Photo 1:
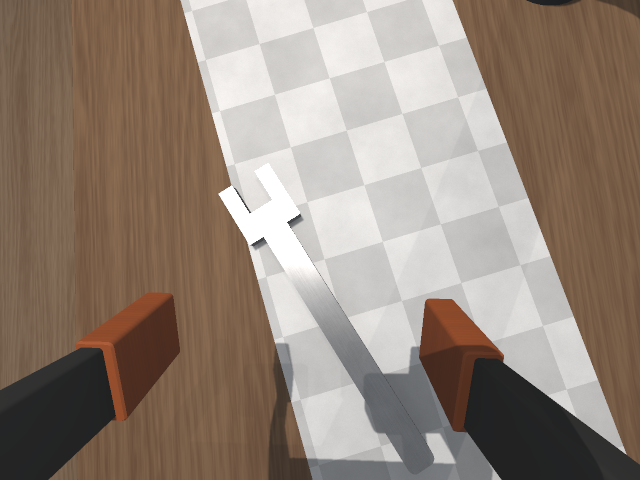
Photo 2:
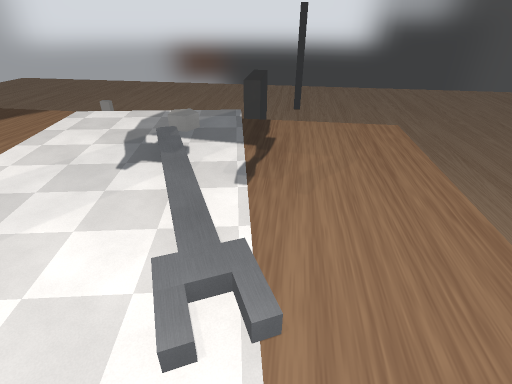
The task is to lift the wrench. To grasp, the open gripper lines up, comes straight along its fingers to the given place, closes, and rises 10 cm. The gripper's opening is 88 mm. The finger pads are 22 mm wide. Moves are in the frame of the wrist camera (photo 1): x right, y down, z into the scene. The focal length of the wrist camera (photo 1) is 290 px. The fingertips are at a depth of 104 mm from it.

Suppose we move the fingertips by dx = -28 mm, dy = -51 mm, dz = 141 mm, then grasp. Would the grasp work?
No.
